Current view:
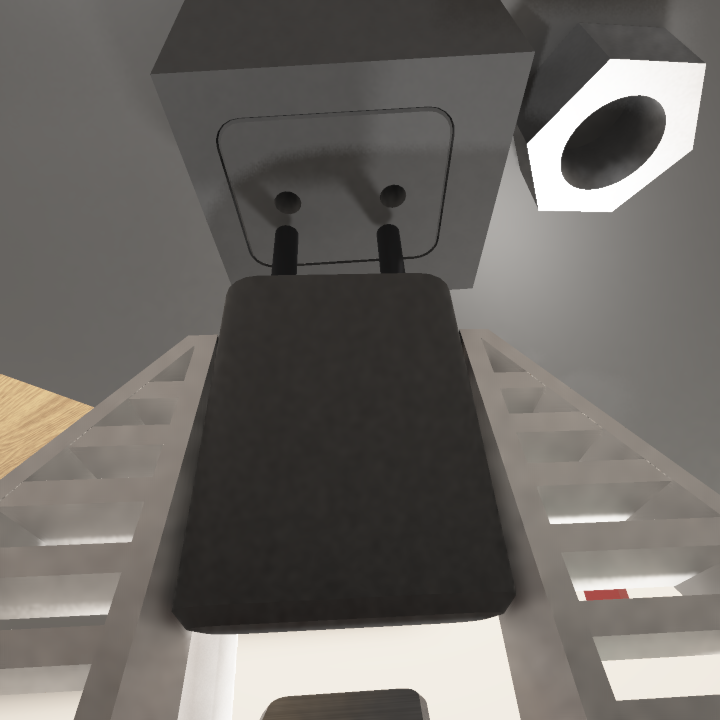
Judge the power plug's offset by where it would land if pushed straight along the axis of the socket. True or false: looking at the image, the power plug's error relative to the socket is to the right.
False

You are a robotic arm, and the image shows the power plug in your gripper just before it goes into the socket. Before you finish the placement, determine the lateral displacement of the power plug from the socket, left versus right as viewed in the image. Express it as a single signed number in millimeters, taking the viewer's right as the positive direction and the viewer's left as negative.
-1 mm

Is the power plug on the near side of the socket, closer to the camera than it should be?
No

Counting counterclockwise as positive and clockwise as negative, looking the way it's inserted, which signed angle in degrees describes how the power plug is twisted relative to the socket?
-2.9°

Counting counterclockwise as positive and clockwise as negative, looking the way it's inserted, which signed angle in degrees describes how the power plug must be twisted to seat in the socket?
2.9°

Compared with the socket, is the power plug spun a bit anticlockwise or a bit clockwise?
clockwise
